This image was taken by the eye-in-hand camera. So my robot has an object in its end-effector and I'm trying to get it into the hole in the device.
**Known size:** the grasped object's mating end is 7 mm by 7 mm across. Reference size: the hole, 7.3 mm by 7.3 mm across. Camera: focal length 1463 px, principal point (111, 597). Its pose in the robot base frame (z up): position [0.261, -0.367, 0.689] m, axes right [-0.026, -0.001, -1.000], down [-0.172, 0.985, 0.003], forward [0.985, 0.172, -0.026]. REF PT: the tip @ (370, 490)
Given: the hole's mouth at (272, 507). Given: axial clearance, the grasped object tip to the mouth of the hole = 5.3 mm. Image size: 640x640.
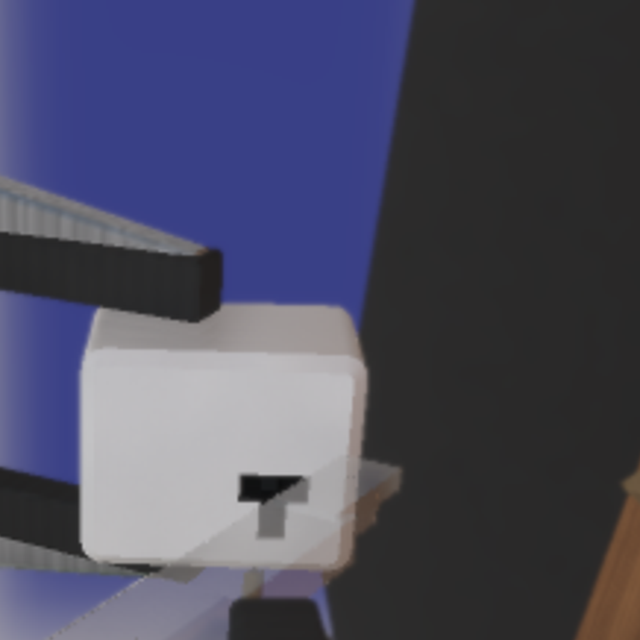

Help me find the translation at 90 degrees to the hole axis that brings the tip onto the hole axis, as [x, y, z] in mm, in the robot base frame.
[2.3, 4.3, 10.2]
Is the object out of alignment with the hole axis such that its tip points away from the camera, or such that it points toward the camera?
Away
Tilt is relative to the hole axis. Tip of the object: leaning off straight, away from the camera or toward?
Away
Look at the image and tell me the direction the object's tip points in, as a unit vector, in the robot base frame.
[0.79, -0.22, -0.58]
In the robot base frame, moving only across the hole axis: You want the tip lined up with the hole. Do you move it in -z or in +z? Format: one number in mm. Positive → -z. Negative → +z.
-10
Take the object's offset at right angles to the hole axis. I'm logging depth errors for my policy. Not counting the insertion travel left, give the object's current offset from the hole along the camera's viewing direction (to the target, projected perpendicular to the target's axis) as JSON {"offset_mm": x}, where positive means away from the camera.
{"offset_mm": -3}
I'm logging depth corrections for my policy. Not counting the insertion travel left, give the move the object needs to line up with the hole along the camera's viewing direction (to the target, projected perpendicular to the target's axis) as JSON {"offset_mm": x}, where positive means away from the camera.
{"offset_mm": 3}
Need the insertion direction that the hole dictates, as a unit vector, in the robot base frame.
[0.95, -0.30, -0.09]
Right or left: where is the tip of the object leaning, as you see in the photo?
right
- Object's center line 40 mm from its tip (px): (181, 622)
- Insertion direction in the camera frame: [0.06, -0.46, 0.89]
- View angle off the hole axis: 24°
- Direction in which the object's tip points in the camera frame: [0.55, -0.35, 0.75]
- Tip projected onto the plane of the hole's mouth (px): (365, 471)
